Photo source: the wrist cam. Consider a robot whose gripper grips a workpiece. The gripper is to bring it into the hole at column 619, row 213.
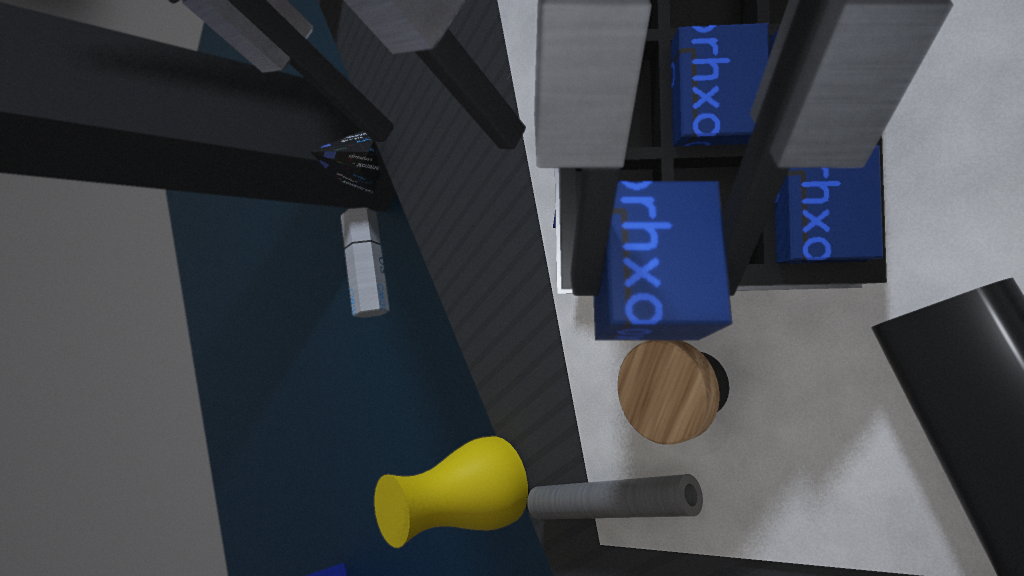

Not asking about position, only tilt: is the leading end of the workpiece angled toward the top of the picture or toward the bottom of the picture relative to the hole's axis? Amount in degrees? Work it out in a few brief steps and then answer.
Leading end at [642, 278]
20 mm back along its center line: [660, 257]
If it were straight, that would be at [656, 275]
The difference has a component of 17.8 px toward the top of the picture
At about 3.97 px/mm, that's 17.8 / 3.97 = 4.5 mm
Its back end leans asin(4.5 / 20) = 13° that way, so its leading end points toward the bottom of the picture
Final answer: Down, 13°
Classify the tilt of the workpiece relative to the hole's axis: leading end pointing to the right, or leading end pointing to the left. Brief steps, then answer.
Leading end at [642, 278]
20 mm back along its center line: [660, 257]
If it were straight, that would be at [656, 275]
The difference has a component of 4.4 px to the right
At about 4.02 px/mm, that's 4.4 / 4.02 = 1.1 mm
Its back end leans asin(1.1 / 20) = 3° that way, so its leading end points to the left
Final answer: Left
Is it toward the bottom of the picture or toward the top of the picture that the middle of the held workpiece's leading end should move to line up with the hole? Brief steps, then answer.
Leading end at [642, 278], hole at [619, 213]
Gap along the axis ≈ 32.1 mm
Pushed straight in, it lands at [626, 281]
Its miss has a component of 68.7 px toward the bottom of the picture
Scale that way ≈ 2.91 px/mm
Offset = 68.7 / 2.91 = 23.6 mm
Final answer: Up
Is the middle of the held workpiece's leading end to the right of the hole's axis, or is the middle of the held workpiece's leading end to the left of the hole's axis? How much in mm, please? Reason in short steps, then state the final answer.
Leading end at [642, 278], hole at [619, 213]
Gap along the axis ≈ 32.1 mm
Pushed straight in, it lands at [626, 281]
Its miss has a component of 6.6 px to the right
Scale that way ≈ 2.94 px/mm
Offset = 6.6 / 2.94 = 2.2 mm
Final answer: Right, 2.2 mm
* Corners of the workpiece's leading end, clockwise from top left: [592, 221], [685, 221], [694, 338], [597, 338]
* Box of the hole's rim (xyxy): [575, 158, 663, 267]
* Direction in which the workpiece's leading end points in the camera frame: [0.00, 0.24, 0.97]
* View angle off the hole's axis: 11°
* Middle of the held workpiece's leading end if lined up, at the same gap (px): [634, 196]
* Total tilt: 13°
